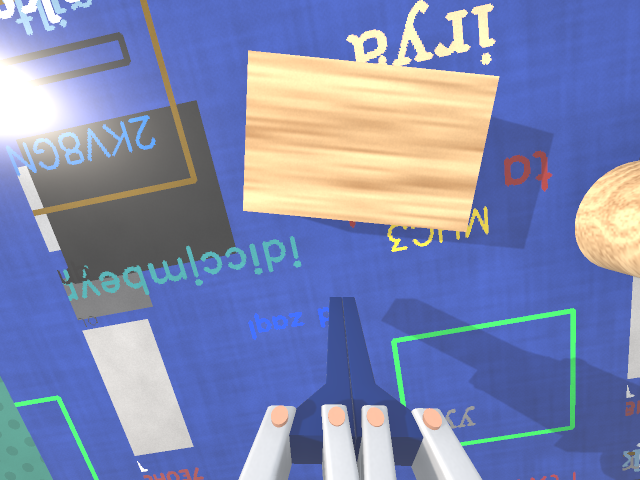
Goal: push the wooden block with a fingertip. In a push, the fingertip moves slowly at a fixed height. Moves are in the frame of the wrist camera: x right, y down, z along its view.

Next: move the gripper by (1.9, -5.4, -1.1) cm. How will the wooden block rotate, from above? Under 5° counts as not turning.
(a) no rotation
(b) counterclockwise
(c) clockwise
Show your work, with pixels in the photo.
The push goes from (341, 310) to (388, 189).
In the photo, it goes mostly up.
The center of mass is at (358, 153).
The push's line passes right of the center of mass.
Pushing up, right of the center of mass, turns it counterclockwise.
Answer: b
